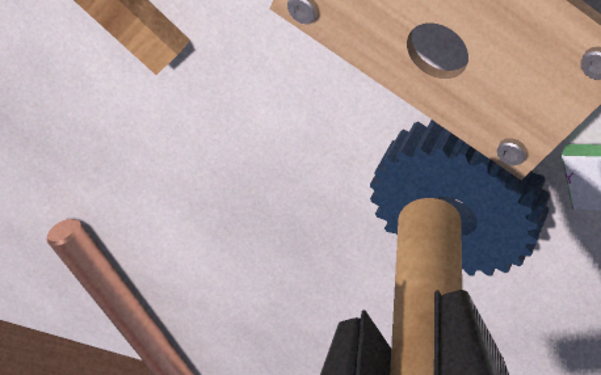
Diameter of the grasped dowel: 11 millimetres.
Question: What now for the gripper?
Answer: Tilt the grasped dowel's back end 16° left and 13° to the far side, pivoting on its leading end. Move the grasped dowel 12.5 mm left and 13.2 mm to the near side. Then push it straight in.
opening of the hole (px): (437, 51)
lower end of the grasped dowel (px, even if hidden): (429, 218)
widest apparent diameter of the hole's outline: 66 px
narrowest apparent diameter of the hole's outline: 50 px
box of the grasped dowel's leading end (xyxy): [404, 198, 455, 236]
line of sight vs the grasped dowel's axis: 42°
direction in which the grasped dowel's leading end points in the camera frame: [0.01, -0.73, 0.69]
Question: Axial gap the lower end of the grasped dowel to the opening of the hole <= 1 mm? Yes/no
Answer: no
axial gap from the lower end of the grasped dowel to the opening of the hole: 23.3 mm
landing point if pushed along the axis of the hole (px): (471, 132)
